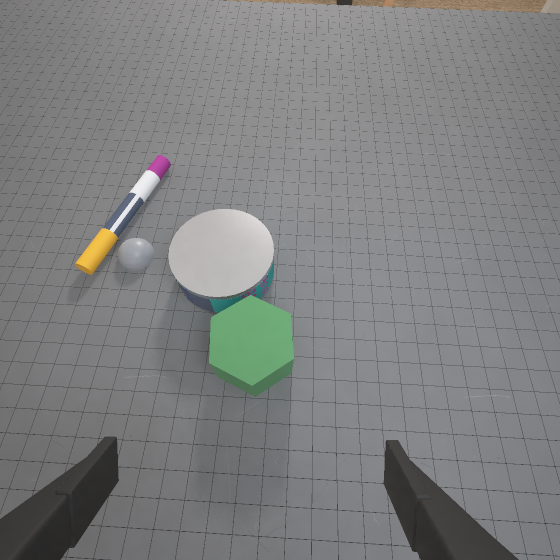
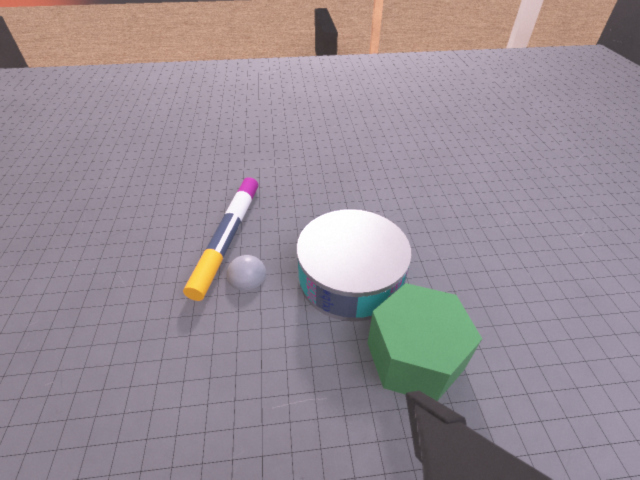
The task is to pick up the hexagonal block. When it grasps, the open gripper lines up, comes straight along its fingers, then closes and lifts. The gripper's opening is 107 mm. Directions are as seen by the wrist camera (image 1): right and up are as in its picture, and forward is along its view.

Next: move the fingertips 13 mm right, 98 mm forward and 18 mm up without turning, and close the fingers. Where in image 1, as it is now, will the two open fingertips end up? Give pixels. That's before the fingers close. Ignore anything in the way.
[203, 359] and [360, 361]

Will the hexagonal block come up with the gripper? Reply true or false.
false
